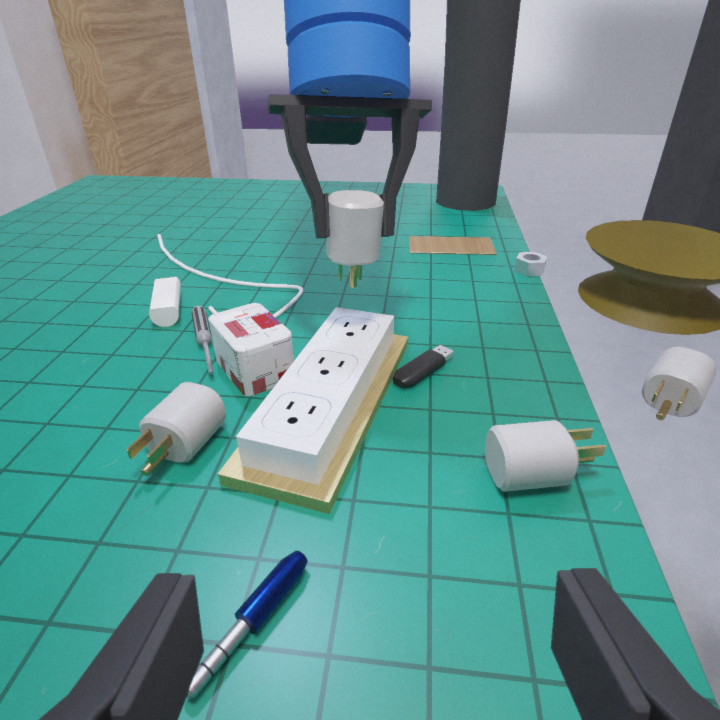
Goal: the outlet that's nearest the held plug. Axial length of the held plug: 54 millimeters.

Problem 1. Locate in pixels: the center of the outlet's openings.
[352, 329]
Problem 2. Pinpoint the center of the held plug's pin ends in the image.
[351, 282]
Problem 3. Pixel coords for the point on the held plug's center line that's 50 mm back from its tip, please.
[355, 204]
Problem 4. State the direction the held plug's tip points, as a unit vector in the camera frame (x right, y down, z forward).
[-0.06, 0.83, 0.56]
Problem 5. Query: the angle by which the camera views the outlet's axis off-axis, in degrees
60°
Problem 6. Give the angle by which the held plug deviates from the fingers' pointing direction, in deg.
24°
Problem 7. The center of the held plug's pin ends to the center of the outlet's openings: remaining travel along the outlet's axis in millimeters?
32.9 mm
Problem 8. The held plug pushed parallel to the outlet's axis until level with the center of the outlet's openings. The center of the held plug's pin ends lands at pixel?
[352, 327]
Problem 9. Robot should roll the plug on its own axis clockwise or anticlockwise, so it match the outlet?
clockwise
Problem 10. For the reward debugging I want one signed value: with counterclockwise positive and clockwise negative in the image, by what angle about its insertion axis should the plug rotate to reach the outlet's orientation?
-30°
